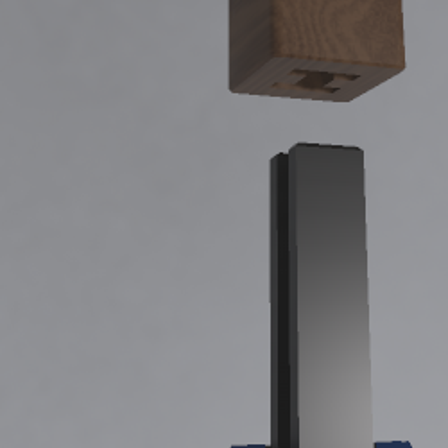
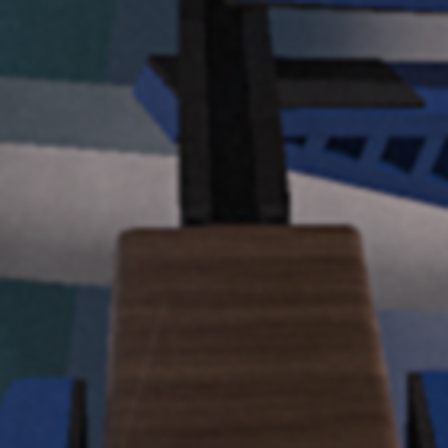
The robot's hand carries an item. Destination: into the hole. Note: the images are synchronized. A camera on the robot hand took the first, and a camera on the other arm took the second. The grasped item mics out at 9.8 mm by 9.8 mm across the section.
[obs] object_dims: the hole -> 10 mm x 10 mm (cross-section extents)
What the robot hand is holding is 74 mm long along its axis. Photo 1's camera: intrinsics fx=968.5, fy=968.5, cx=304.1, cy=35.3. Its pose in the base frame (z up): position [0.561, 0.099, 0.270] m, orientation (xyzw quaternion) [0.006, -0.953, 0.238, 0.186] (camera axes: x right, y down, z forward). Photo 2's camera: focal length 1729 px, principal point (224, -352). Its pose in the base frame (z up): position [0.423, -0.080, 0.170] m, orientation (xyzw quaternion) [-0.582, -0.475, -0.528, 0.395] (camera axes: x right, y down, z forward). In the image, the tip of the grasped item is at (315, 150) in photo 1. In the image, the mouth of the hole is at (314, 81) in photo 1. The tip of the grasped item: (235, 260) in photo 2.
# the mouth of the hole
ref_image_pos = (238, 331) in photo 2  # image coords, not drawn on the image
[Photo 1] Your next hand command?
It's lined up and straight, so slide it straight in.

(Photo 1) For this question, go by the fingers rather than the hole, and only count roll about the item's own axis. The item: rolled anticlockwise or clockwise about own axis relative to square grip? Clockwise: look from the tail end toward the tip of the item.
Clockwise
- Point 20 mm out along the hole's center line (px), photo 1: (317, 224)
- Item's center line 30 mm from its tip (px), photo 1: (319, 381)
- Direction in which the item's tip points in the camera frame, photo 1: [-0.01, -0.95, 0.32]
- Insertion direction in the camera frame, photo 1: [-0.02, -0.95, 0.32]
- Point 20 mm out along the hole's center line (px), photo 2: (231, 196)
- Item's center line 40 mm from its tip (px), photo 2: (222, 48)
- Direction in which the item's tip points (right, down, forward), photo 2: [0.03, 0.24, -0.97]
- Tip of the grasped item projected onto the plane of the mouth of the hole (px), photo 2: (239, 331)
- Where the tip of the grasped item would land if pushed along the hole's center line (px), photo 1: (314, 81)
